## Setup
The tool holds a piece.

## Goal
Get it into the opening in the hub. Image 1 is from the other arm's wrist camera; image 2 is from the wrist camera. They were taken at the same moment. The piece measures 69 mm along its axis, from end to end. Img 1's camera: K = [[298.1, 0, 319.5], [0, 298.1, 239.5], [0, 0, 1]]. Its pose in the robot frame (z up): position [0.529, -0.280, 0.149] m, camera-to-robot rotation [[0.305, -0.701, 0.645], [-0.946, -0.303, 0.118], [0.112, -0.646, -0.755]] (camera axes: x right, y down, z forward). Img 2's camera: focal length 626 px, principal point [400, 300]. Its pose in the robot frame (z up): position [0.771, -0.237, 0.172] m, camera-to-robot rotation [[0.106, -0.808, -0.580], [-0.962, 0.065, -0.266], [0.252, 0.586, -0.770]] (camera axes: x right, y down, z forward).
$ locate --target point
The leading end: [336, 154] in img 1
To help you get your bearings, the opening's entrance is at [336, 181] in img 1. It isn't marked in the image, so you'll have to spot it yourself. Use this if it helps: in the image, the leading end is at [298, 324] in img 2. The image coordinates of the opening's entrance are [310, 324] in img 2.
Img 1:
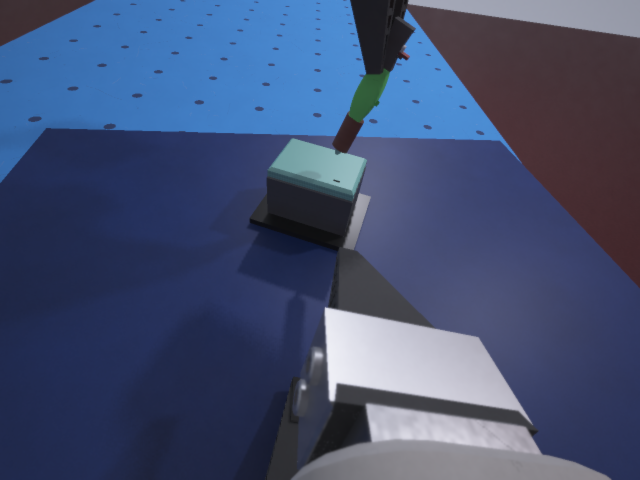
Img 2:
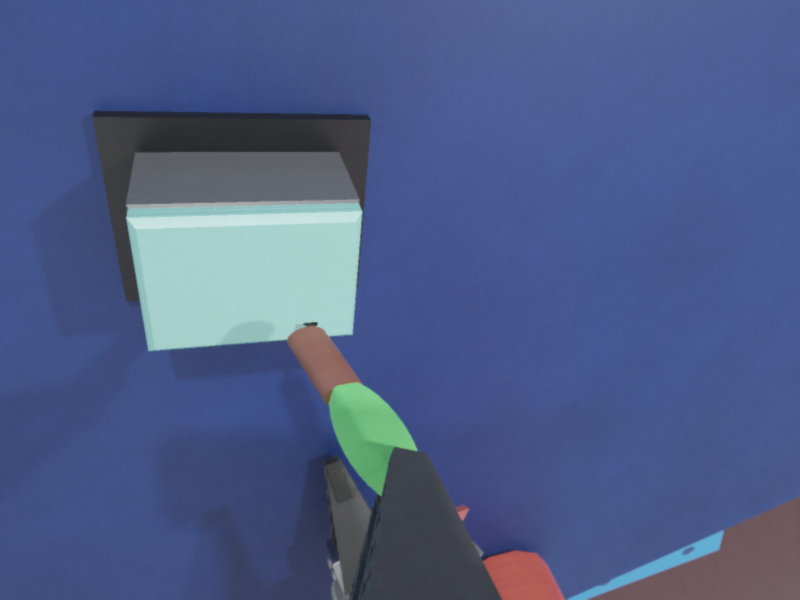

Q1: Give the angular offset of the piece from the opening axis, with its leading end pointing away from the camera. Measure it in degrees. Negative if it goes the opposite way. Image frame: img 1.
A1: +4

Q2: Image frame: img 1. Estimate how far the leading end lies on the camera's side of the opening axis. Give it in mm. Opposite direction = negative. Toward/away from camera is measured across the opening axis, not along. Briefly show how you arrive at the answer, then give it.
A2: Img 1: leading end at [336, 154], opening at [336, 181]
Img 2: leading end at [298, 324], opening at [310, 324]
Let g be the gap along the axis, d the offset away from img 1's camera, and s the offset to the right in img 1
s ≈ -3.1 mm
In img 1 it looks 14.8 mm out along the axis: 0.79 g + 0.61 d + 0.01 s = 14.8
In img 2 it looks -0.6 mm out along the axis: 0.63 g - 0.77 d + 0.02 s = -0.6
Solving: g = 11.2 mm, d = 9.8 mm
Final answer: -9.8

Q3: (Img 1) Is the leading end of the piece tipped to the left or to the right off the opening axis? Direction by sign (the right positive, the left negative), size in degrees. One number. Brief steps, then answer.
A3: Leading end at [336, 154]
50 mm back along its center line: [380, 70]
If it were straight, that would be at [353, 57]
The difference has a component of 29.2 px to the right
At about 2.24 px/mm, that's 29.2 / 2.24 = 13.0 mm
Its rear end leans asin(13.0 / 50) = 15° that way, so its leading end points to the left
Final answer: -15

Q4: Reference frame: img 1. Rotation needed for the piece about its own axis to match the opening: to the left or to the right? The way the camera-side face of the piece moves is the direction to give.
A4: right

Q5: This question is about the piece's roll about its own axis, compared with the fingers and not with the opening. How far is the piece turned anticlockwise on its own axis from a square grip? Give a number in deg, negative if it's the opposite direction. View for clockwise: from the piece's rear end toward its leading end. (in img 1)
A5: 0
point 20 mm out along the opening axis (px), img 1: [342, 151]
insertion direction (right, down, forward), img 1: [-0.11, 0.65, 0.75]
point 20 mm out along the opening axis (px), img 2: [322, 375]
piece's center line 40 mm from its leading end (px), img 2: [377, 443]
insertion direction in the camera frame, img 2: [-0.25, -0.59, 0.77]
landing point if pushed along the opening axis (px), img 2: [292, 297]
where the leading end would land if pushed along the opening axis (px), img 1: [333, 170]

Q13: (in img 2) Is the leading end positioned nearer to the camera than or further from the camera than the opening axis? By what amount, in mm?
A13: nearer, 9.8 mm

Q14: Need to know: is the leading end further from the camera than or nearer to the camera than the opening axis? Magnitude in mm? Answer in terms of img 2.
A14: nearer, 9.8 mm

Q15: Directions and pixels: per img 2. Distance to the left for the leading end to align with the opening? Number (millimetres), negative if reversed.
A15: -2.9
